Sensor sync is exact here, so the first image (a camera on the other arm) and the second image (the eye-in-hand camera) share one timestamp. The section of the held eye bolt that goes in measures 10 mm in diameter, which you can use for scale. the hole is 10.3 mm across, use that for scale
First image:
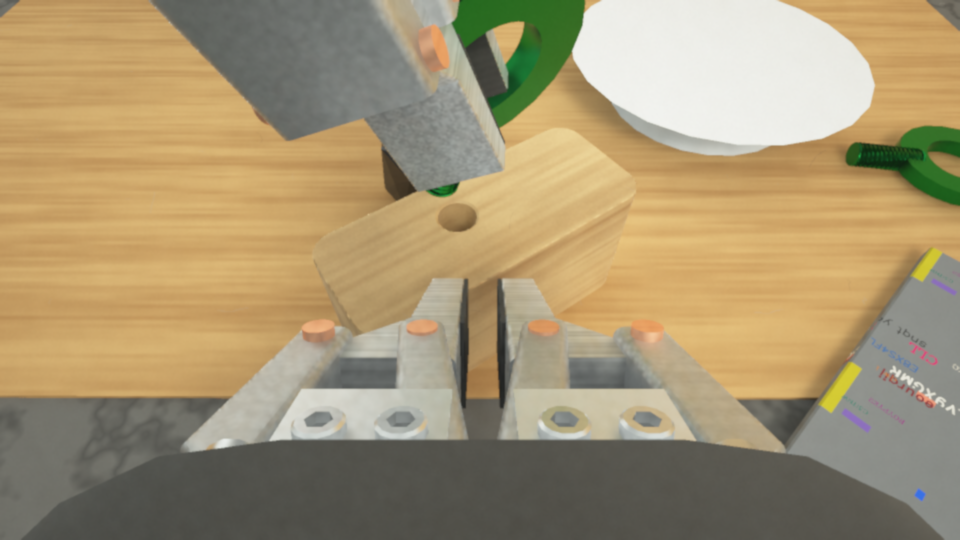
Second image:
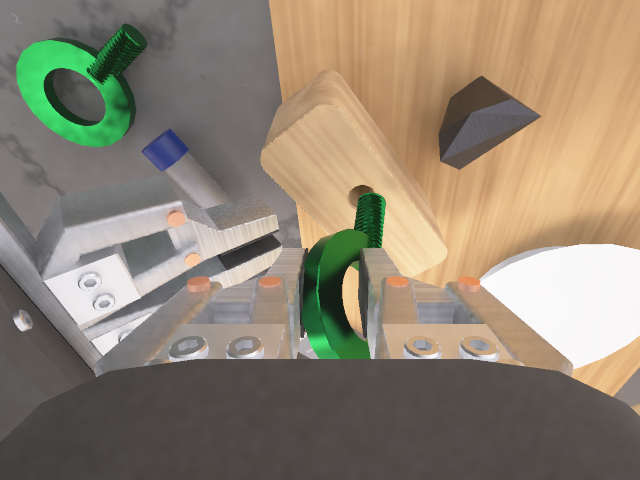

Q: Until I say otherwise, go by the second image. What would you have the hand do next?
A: Tilt the held eye bolt's back end 12° to the right and 15° nearer to the camera, pivoting on its tip. Move the held eye bolt 3.4 mm to the left and 3.9 mm further from the camera. Then push it straight in.
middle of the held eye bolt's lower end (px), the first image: [439, 181]
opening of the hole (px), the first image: [457, 215]
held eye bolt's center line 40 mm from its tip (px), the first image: [483, 56]
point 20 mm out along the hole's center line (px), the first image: [454, 156]
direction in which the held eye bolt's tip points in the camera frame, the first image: [-0.28, 0.44, 0.85]
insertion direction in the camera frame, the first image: [0.00, 0.61, 0.79]
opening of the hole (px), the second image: [362, 197]
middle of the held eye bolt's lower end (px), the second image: [372, 201]
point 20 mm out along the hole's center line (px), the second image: [365, 230]
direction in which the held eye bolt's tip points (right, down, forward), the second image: [0.16, -0.81, 0.57]
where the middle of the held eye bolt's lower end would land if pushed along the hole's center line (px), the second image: [369, 187]
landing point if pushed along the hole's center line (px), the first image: [441, 207]
